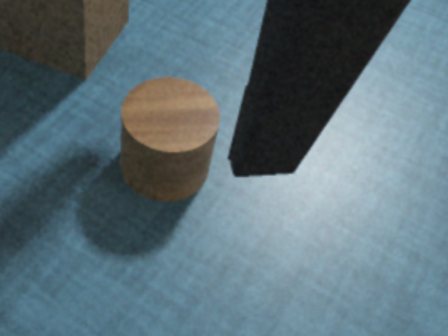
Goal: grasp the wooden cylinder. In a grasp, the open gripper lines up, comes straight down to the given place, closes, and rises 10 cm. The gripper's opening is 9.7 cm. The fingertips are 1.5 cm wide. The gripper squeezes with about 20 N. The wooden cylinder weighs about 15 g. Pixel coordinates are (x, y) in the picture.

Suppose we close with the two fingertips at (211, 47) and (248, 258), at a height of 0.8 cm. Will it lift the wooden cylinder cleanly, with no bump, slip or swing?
No.
